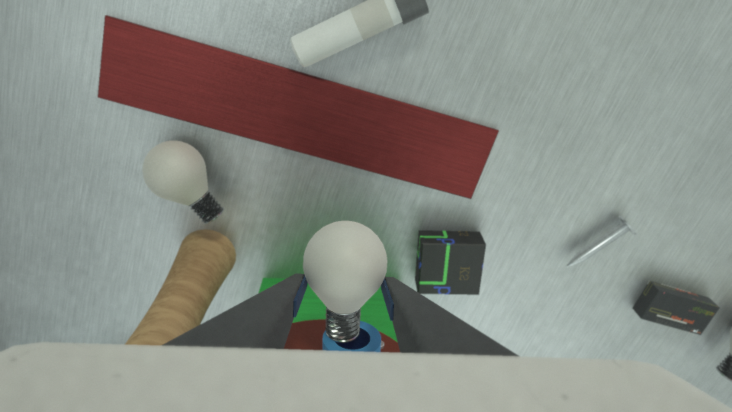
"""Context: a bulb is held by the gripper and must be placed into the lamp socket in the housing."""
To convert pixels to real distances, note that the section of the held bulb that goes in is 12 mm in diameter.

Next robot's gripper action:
Move the bulb 3 mm right and 2 mm toward the camera. Then guide it straight in.
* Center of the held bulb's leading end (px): (342, 332)
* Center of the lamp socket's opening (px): (352, 337)
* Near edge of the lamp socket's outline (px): (351, 349)
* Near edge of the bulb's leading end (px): (341, 343)
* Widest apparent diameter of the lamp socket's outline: 36 px
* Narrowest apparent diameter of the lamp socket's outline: 23 px
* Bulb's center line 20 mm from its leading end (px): (344, 283)
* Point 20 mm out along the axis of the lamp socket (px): (354, 287)

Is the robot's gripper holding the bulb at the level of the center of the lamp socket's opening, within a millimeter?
Yes
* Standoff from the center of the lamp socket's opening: 0 mm
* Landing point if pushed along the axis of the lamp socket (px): (342, 333)
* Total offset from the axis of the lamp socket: 4 mm
